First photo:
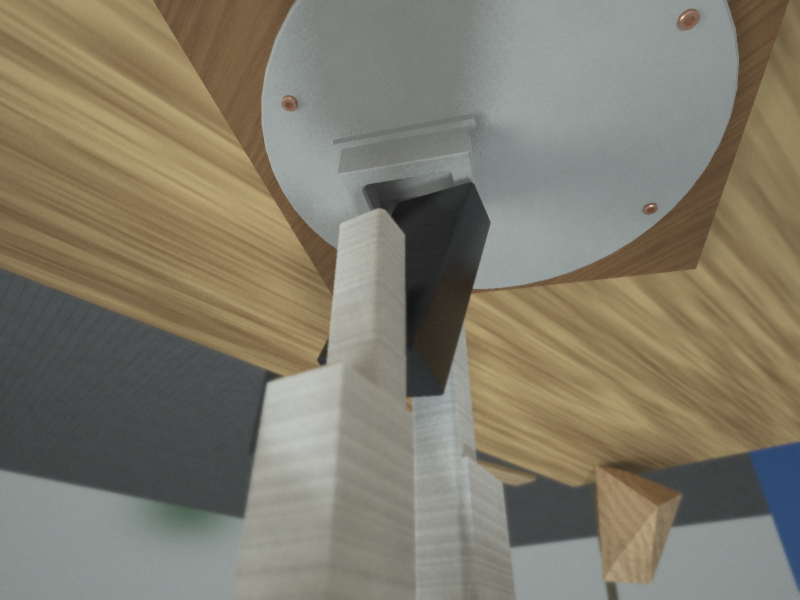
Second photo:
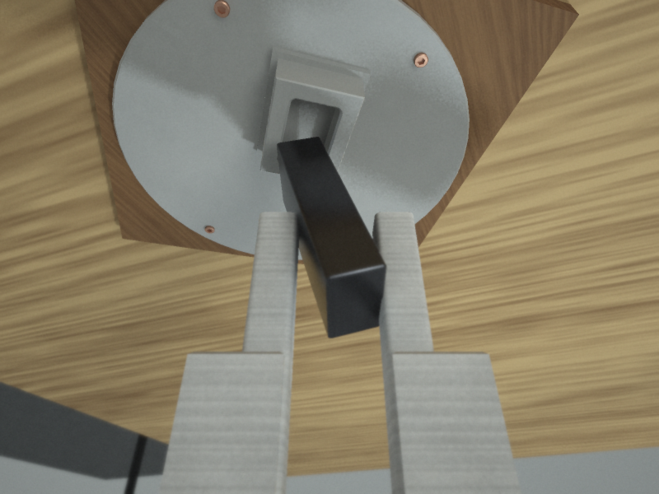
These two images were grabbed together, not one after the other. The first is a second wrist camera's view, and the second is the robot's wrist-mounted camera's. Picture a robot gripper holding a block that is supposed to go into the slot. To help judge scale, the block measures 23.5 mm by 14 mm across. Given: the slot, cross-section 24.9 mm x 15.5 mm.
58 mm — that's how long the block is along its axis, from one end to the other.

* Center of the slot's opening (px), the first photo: (412, 200)
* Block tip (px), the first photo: (443, 213)
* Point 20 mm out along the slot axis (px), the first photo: (410, 253)
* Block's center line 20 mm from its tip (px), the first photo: (425, 258)
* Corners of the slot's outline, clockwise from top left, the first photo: (363, 186), (451, 172), (459, 212), (378, 224)
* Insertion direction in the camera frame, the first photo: [0.04, -0.82, 0.58]
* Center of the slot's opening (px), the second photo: (308, 137)
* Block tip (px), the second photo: (300, 170)
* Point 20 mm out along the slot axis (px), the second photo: (306, 179)
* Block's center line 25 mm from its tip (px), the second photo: (319, 217)
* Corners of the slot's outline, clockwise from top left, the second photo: (291, 99), (341, 110), (322, 170), (278, 161)
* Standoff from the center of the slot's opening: 6.5 mm
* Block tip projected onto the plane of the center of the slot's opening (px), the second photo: (301, 157)
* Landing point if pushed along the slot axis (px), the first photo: (443, 196)

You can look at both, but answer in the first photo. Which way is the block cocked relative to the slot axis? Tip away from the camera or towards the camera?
Away

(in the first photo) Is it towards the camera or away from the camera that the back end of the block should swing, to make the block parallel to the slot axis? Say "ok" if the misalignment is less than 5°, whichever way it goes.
Away

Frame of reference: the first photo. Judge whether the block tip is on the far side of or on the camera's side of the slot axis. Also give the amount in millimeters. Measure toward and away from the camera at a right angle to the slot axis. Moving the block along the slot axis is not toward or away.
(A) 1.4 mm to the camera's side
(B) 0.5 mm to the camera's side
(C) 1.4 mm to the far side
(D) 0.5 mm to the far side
A

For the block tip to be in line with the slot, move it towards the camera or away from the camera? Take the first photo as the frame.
Away

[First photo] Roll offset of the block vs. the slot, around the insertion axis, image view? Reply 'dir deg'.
ccw 14.6

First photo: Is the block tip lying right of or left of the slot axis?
Right

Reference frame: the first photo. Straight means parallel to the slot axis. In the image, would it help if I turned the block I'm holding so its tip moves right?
No

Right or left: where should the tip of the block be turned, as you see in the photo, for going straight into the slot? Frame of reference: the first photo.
left

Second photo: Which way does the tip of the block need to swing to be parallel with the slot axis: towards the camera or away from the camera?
Towards

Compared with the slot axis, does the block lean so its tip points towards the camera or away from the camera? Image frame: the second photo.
Away
